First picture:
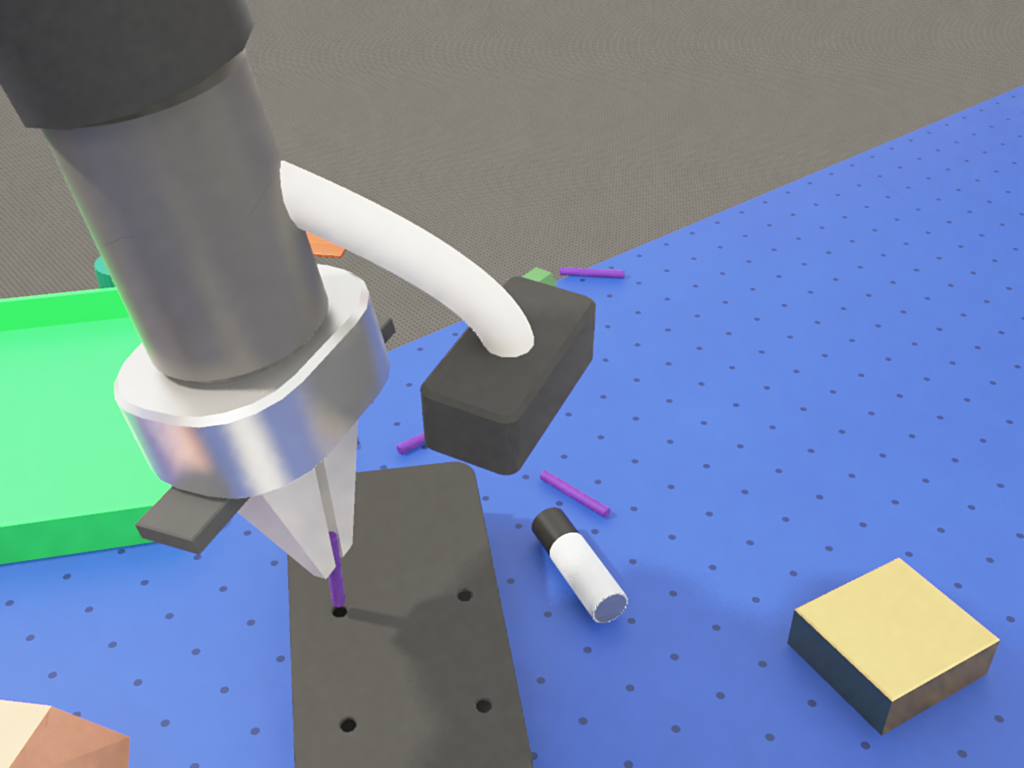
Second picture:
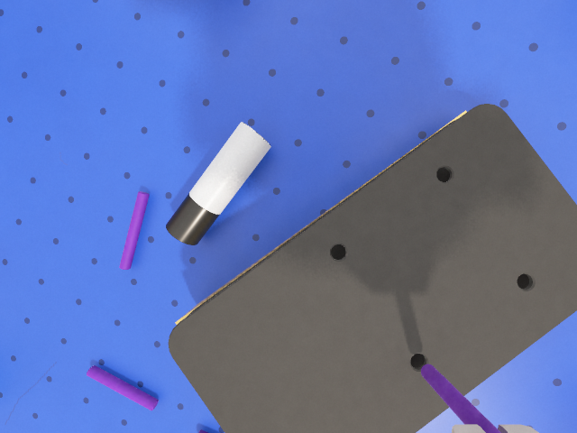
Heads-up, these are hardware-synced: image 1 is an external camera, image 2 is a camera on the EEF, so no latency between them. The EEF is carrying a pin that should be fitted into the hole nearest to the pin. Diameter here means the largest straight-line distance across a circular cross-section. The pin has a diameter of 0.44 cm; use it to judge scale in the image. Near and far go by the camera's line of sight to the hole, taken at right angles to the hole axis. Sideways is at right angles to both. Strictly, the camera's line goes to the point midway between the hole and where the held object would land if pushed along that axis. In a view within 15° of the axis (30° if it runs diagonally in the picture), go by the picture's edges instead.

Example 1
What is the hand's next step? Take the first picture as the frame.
It's lined up and straight, so slide it straight in.
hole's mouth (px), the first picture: (339, 610)
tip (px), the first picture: (339, 602)
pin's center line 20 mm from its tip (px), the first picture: (333, 565)
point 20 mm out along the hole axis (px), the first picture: (334, 574)
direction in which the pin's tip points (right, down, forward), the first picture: [-0.03, 0.72, 0.69]
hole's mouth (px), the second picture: (419, 362)
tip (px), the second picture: (427, 371)
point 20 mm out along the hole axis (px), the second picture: (463, 408)
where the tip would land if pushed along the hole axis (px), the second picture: (419, 362)
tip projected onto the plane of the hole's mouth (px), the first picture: (340, 610)
